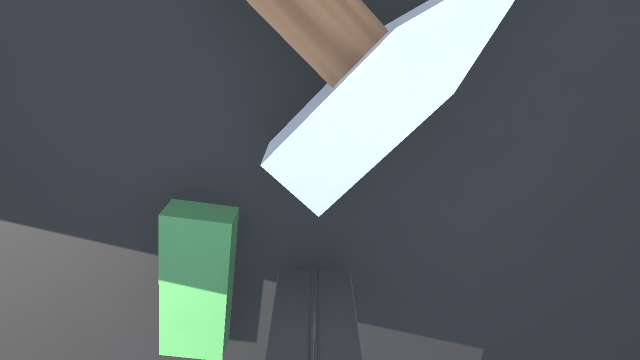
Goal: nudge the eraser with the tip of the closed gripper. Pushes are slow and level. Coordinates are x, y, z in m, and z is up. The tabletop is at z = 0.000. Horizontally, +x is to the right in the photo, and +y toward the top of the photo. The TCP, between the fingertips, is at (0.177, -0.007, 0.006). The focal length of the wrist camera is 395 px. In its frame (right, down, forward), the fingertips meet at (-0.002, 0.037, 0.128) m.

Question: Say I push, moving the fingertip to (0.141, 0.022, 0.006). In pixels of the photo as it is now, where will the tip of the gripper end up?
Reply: (192, 214)

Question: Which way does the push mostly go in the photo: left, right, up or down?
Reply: left

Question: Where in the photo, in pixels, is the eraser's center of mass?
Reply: (198, 283)

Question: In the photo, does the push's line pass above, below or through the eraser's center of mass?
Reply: Above it

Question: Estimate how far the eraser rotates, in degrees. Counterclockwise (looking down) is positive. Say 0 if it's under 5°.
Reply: 39
